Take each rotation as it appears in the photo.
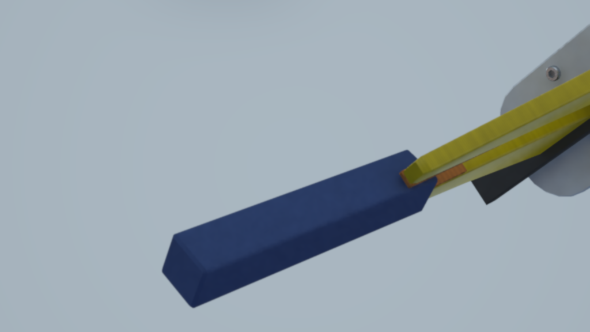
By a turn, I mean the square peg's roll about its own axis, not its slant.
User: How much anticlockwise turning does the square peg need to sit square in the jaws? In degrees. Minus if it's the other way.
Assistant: -19
